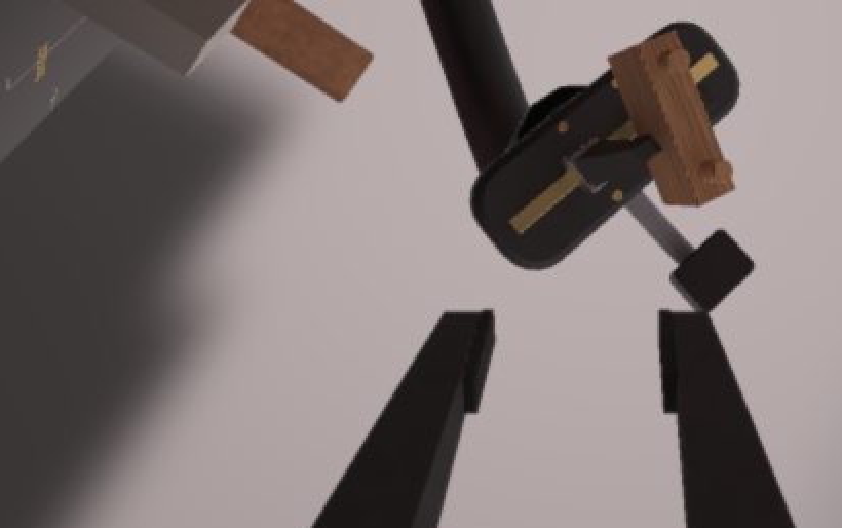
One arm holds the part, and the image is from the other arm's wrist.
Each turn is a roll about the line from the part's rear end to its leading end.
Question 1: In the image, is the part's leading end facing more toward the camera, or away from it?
Toward

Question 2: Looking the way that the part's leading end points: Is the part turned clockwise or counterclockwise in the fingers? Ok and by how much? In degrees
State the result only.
Counterclockwise, 17°

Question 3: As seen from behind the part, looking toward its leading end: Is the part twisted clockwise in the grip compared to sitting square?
No

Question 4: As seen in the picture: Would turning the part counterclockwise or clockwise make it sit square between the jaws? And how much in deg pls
Counterclockwise, 17°
